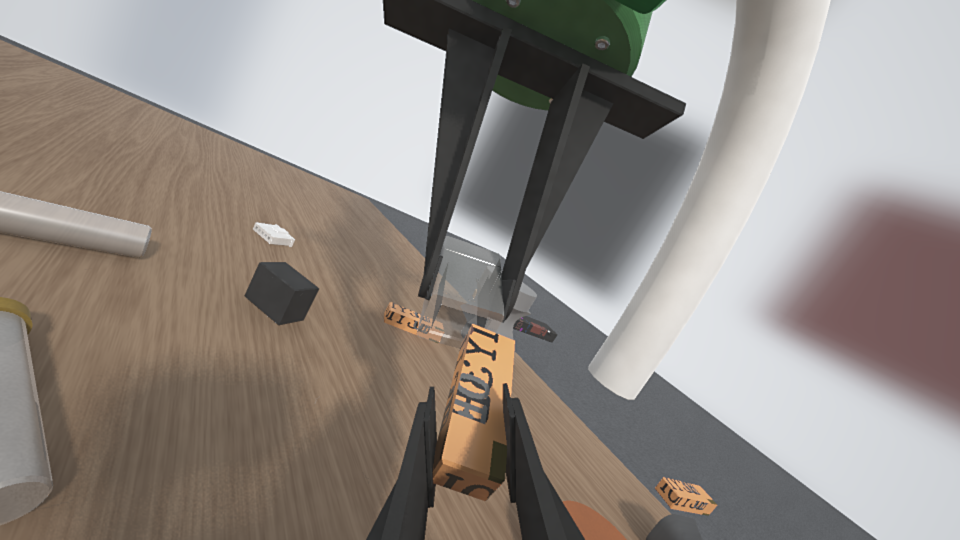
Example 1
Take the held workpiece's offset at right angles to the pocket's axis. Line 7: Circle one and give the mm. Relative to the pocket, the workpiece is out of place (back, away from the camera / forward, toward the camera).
Back, away from the camera, 2.7 mm
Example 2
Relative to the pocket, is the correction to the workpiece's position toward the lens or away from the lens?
Toward the lens
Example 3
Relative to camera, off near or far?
Far
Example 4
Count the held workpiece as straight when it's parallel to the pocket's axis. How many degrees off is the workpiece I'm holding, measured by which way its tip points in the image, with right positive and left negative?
7°
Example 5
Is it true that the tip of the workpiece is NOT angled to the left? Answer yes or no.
yes
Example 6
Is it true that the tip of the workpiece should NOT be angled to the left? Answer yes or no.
no
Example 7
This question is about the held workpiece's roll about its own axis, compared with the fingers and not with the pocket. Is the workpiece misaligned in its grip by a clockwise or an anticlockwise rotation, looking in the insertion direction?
Clockwise
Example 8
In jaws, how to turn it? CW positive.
-22°
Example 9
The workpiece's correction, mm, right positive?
-9.9 mm
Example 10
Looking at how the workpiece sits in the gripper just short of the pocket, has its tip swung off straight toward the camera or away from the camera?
Its tip has swung 2° away from the camera.
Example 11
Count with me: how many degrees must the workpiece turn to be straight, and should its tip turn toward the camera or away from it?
2 degrees, toward the camera.
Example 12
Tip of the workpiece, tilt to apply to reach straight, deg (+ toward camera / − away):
2°
